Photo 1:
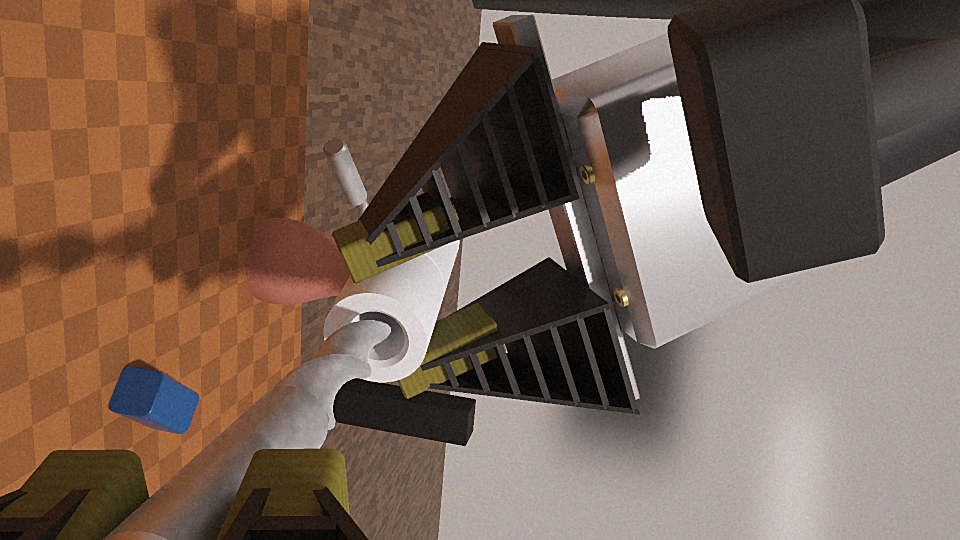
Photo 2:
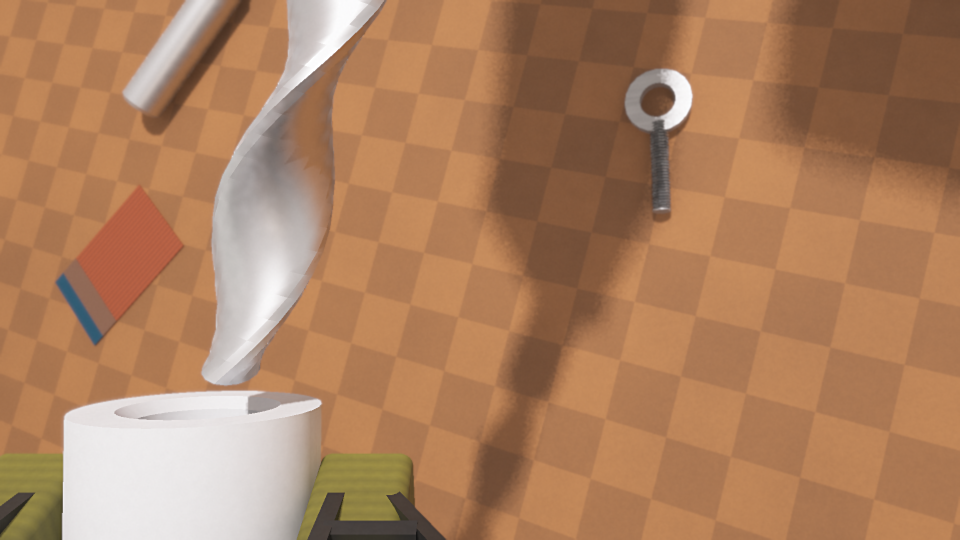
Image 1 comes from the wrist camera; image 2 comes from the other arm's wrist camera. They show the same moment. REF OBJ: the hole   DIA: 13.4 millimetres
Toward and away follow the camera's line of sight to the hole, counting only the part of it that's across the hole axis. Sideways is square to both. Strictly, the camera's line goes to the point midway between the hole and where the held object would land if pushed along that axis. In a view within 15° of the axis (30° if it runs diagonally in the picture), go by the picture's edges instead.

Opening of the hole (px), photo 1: (375, 339)
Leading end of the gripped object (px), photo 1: (367, 335)
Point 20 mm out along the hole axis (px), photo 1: (352, 391)
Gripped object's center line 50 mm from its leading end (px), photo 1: (301, 410)
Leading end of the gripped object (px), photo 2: (232, 367)
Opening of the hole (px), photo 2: (200, 406)
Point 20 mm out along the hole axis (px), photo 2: (202, 212)
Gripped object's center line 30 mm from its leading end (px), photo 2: (310, 79)
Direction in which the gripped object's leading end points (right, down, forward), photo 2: [-0.29, 0.95, 0.13]
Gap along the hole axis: 4 mm
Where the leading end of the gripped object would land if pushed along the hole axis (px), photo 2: (232, 407)
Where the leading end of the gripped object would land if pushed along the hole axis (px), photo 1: (371, 326)
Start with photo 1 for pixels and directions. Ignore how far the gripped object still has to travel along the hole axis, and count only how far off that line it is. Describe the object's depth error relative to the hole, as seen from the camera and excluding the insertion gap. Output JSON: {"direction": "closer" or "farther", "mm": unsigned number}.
{"direction": "closer", "mm": 3}
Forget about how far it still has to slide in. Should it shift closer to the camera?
No
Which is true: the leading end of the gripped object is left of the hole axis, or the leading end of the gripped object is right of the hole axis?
Left
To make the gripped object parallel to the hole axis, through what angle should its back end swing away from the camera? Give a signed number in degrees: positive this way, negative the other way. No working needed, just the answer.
19
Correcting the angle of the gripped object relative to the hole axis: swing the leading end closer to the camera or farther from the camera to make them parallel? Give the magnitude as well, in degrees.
Closer, 19 degrees
